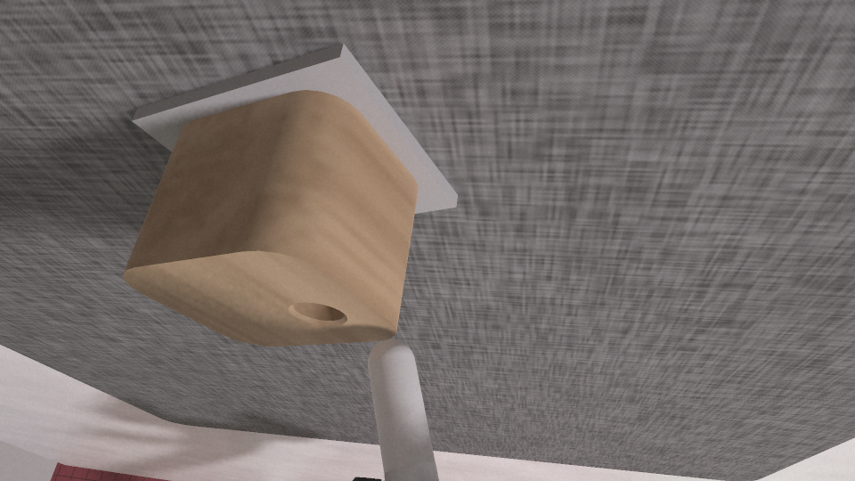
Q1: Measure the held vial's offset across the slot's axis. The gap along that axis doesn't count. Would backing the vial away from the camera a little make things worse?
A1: Yes

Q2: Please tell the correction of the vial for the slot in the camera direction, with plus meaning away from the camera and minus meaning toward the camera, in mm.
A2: -2.4 mm

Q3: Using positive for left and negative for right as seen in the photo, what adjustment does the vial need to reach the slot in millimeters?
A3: +13.4 mm

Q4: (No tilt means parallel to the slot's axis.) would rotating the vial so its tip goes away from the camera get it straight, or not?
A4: no

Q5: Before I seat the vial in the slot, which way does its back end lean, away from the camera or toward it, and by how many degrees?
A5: Toward the camera, by 6 degrees.

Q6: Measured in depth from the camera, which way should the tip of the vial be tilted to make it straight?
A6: Toward the camera

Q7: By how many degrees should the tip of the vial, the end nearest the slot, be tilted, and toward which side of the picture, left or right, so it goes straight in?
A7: 17° to the right

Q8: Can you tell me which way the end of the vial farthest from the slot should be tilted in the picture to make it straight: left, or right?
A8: Left
